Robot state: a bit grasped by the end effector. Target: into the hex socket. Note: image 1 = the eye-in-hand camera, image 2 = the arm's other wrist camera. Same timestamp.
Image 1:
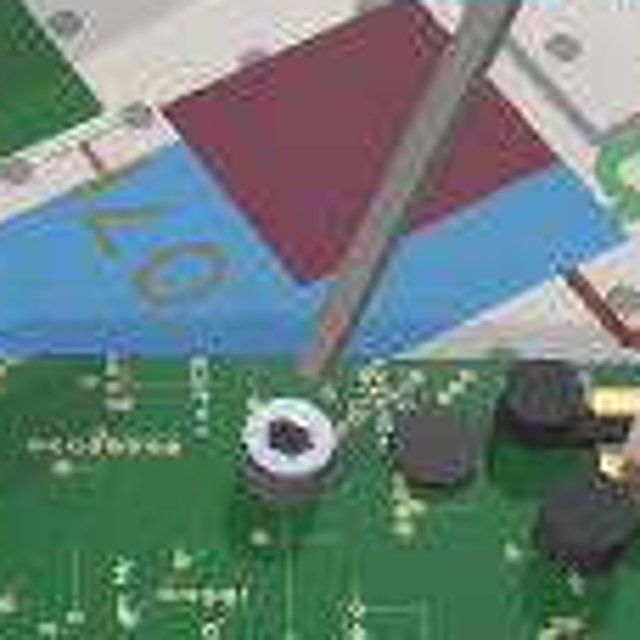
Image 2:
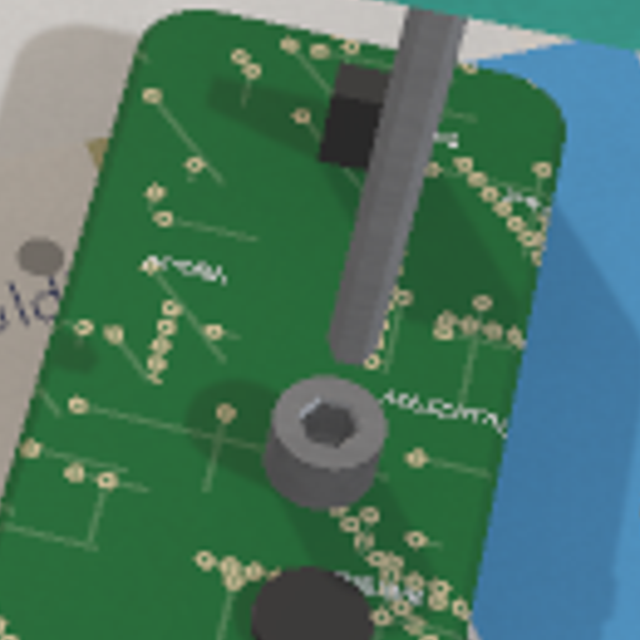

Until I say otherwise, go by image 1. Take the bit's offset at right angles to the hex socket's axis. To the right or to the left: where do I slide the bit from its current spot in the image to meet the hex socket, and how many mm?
To the left, 0.8 mm

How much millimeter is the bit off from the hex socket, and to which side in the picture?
0.8 mm to the right

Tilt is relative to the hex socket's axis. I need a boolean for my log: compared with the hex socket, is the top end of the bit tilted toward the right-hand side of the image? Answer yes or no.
yes

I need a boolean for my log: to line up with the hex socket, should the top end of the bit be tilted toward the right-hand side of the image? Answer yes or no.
no
